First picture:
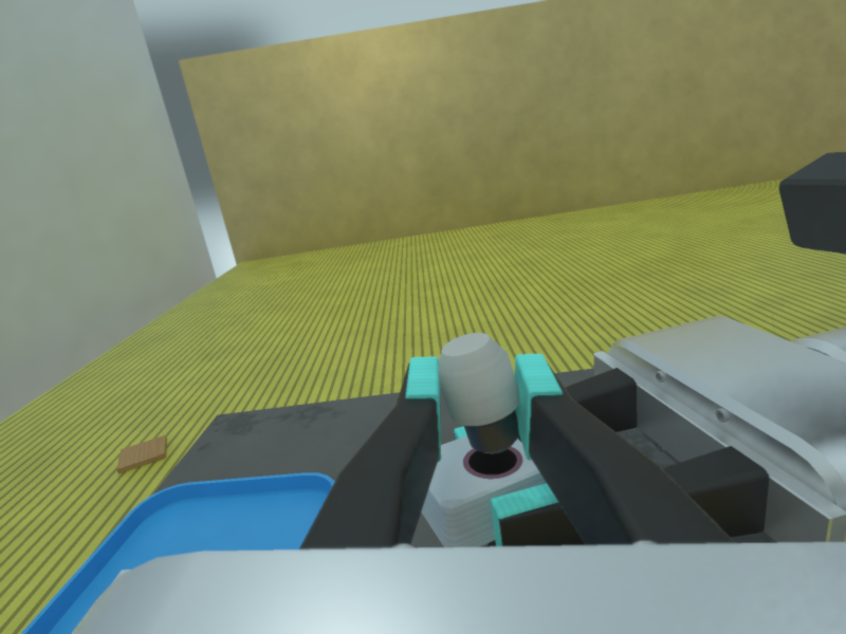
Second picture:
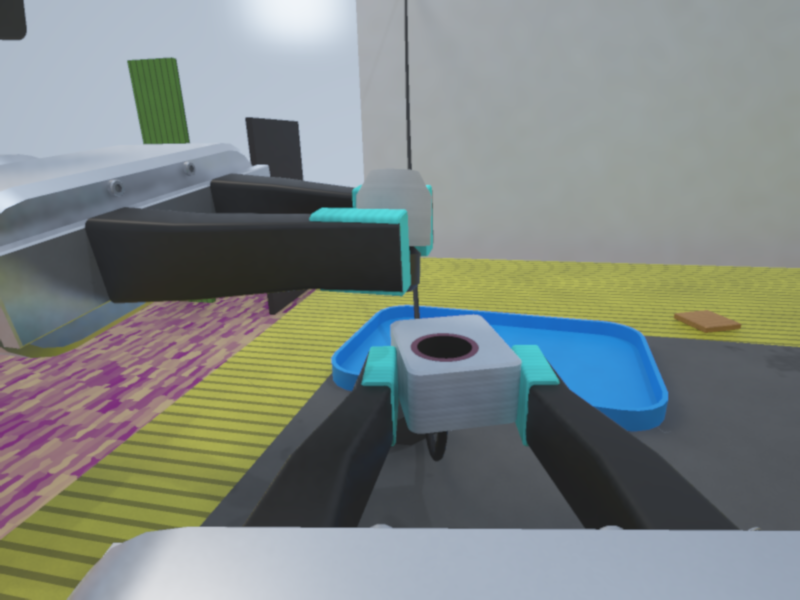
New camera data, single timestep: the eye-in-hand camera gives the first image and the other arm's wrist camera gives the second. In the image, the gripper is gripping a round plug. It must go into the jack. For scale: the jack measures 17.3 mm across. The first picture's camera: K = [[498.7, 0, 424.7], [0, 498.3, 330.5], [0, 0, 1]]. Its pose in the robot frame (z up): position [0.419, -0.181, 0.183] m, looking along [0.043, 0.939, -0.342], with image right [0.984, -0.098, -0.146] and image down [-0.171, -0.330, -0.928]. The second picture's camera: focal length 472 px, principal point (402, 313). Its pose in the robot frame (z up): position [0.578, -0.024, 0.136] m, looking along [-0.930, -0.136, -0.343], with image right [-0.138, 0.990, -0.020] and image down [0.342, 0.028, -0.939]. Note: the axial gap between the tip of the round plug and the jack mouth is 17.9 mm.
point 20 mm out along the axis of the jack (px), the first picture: (487, 411)
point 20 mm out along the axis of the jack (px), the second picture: (445, 285)
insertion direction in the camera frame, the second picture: [0.02, 0.93, 0.36]
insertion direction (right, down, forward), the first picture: [0.13, 0.93, 0.34]
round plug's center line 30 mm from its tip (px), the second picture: (394, 189)
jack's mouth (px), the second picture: (444, 346)
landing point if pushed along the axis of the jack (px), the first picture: (501, 488)
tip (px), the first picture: (496, 442)

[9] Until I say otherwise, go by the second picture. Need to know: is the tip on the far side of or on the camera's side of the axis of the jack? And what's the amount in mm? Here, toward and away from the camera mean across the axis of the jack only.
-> far side, 2.4 mm
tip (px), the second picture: (392, 290)
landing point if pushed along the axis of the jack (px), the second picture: (394, 343)
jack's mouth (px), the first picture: (492, 460)

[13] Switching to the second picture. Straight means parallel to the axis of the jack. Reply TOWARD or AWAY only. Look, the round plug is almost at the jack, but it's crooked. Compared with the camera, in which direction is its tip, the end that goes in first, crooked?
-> TOWARD

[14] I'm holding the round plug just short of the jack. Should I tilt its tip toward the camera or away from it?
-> Away from the camera.

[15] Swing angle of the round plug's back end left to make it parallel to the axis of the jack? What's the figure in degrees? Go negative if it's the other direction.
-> 2

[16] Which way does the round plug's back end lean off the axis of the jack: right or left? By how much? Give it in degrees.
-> right, 2°
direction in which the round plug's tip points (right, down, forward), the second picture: [-0.02, 0.98, 0.18]

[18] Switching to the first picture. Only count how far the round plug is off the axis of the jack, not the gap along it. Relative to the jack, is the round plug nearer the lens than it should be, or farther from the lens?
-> Nearer

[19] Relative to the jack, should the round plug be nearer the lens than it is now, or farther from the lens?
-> Farther
